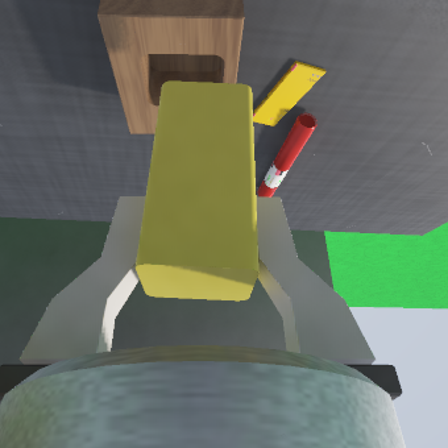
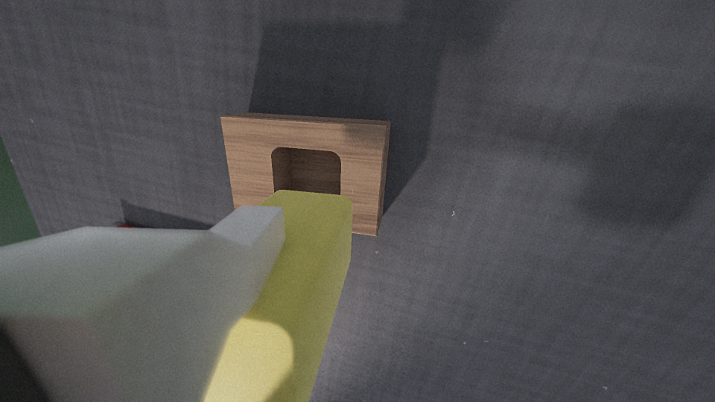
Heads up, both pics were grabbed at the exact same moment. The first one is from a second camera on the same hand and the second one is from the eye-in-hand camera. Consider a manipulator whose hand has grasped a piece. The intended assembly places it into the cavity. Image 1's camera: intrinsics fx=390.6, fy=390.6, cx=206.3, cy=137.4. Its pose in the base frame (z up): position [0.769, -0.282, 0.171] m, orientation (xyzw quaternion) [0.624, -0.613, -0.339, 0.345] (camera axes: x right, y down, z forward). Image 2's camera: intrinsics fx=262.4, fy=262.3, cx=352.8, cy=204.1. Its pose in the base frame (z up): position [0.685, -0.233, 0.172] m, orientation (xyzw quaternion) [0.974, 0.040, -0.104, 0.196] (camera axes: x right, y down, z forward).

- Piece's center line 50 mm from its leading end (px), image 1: (199, 241)
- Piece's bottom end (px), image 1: (206, 111)
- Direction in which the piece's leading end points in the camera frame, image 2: [0.15, -0.34, 0.93]
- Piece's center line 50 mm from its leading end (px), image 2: (247, 326)
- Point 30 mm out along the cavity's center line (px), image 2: (275, 209)
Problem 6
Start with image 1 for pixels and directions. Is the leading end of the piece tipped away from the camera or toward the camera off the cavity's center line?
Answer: Away
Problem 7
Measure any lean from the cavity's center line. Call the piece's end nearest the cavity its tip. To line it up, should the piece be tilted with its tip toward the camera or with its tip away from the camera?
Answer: Tilt it 4° with its tip toward the camera.
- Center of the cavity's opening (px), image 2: (306, 184)
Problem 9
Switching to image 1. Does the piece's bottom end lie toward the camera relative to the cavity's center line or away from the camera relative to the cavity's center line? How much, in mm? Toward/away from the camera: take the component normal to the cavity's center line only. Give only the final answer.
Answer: Toward, 12.8 mm
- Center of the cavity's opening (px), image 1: (183, 82)
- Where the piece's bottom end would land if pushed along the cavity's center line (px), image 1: (206, 62)
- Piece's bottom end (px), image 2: (312, 229)
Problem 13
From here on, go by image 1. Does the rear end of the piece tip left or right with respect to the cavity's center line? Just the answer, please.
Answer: Left
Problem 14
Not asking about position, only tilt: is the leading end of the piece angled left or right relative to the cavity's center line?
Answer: Right
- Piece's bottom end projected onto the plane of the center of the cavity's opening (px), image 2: (331, 206)
